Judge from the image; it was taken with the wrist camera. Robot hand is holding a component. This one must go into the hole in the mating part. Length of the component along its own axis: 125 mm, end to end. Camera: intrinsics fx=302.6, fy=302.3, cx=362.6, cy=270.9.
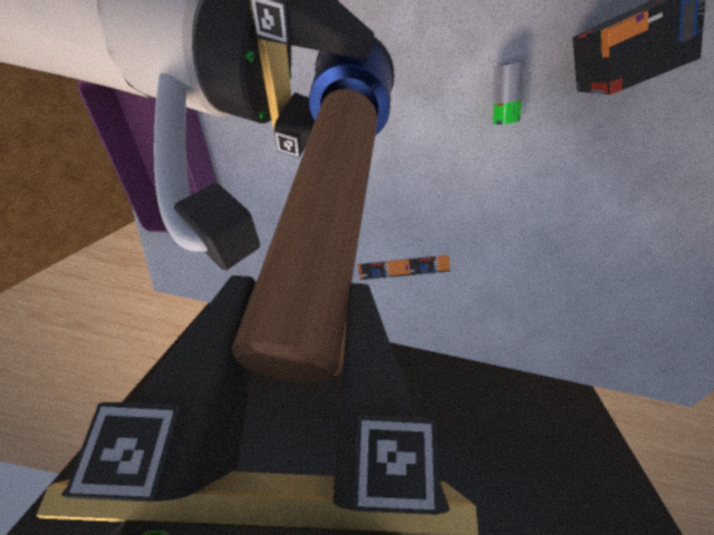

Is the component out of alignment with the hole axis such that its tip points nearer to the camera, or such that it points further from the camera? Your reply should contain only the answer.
Further

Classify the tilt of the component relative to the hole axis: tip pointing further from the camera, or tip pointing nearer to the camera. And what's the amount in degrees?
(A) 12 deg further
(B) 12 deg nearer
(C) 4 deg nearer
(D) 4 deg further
D

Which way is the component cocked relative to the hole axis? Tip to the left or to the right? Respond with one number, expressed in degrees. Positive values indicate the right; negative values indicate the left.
3

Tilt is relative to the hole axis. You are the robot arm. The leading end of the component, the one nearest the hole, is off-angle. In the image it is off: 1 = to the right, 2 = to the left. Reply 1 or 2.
1

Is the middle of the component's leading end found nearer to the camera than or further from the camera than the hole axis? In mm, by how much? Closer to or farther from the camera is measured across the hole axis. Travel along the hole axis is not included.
Nearer, 12.1 mm

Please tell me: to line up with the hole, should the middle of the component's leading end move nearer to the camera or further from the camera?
Further
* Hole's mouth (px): (349,108)
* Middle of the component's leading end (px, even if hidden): (348,118)
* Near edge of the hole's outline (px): (354,79)
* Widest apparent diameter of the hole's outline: 60 px
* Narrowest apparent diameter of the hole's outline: 54 px
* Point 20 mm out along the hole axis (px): (345,131)
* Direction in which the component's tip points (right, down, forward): [0.12, -0.83, 0.55]
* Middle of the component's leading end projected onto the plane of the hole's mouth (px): (353,88)
